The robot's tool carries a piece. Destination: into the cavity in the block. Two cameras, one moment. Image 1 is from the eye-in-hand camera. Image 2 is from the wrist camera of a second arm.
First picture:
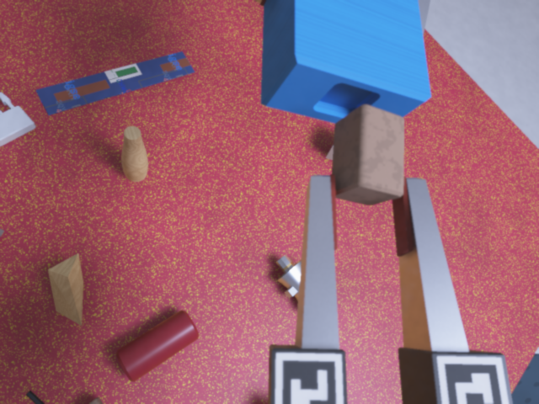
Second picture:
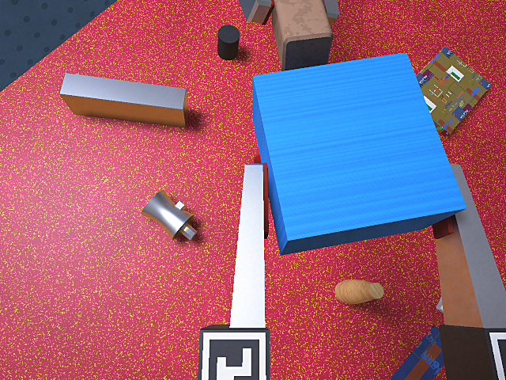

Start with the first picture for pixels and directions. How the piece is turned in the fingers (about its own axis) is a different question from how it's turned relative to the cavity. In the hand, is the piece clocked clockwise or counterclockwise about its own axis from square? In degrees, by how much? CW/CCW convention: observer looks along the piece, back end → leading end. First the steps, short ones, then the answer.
Across its leading end, its midline runs from (349, 113) to (387, 126)
Square in the fingers, that would run from (345, 117) to (391, 122)
So it's rolled about 22° clockwise
Answer: 22° clockwise

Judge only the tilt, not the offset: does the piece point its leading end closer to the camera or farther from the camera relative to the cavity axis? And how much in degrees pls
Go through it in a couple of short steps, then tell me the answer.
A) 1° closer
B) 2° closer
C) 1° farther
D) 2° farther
If it were straight, the piece would be seen about 60° from end-on
It's seen about 62° from end-on
Its back end leans 62 - 60 = 2° farther from the camera, so its leading end points closer to the camera
Answer: B

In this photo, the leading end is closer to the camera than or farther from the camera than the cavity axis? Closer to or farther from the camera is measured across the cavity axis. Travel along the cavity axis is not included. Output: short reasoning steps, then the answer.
The first picture: leading end at (368, 119), cavity at (346, 102)
The second picture: leading end at (306, 56), cavity at (322, 84)
Let g be the gap along the axis, d the offset away from the first picture's camera, and s the offset to the right in the first picture
s ≈ 6.5 mm
In the first picture it looks 5.9 mm out along the axis: 0.84 g + 0.55 d - 0.02 s = 5.9
In the second picture it looks 10.4 mm out along the axis: 0.85 g - 0.29 d + 0.44 s = 10.4
Solving: g = 8.3 mm, d = -1.7 mm
Answer: closer

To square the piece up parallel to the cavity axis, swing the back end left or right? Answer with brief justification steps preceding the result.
Leading end at (368, 119)
20 mm back along its center line: (366, 181)
If it were straight, that would be at (373, 180)
The difference has a component of 6.9 px left
At about 3.55 px/mm, that's 6.9 / 3.55 = 1.9 mm
Its back end leans asin(1.9 / 20) = 5° that way, so its leading end points right
Answer: right
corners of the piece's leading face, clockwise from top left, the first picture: (336, 122), (363, 103), (403, 117), (372, 134)
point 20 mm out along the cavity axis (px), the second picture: (308, 37)
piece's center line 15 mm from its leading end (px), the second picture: (298, 23)
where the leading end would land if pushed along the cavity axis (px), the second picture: (312, 76)
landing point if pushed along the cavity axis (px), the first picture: (366, 96)

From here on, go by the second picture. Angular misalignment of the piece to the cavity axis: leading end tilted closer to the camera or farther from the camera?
closer

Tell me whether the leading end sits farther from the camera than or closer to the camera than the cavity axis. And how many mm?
6.4 mm closer
